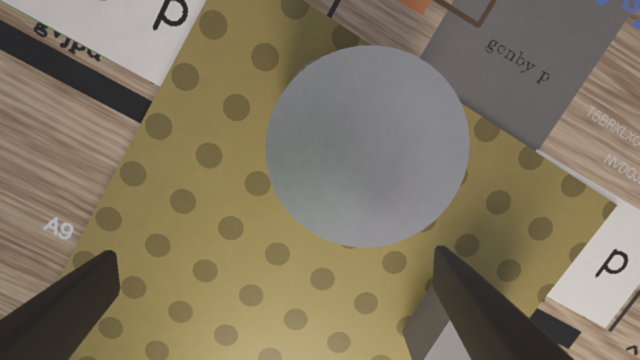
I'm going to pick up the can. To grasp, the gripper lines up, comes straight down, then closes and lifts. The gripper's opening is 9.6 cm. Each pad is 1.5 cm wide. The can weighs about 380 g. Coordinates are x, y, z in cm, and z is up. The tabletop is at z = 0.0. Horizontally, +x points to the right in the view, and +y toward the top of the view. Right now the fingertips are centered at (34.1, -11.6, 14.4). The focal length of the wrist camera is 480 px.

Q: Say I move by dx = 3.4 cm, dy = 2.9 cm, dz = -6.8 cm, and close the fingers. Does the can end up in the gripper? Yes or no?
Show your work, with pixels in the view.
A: Open fingertips: (251, 140) and (474, 138)
Their height above the table: 7.6 cm
Way in: clear.
The fingers overlap it by 3.4 cm from their tips.
Width at the pads: 7.3 cm
Once gripped, the pads press on it head-on.
Weight: about 380 g
Center of mass: (353, 130), 0.1 cm horizontally from the middle of where it's gripped
The pads can hold that.
Answer: Yes

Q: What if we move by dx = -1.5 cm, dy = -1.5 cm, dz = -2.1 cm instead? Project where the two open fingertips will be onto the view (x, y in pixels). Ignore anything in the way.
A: (102, 285) and (373, 281)

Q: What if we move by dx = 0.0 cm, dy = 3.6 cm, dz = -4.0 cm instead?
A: (150, 134) and (411, 131)

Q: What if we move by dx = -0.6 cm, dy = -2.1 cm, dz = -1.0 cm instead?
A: (119, 317) and (406, 312)

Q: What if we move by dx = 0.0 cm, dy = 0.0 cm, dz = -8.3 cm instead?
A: (185, 195) and (388, 193)
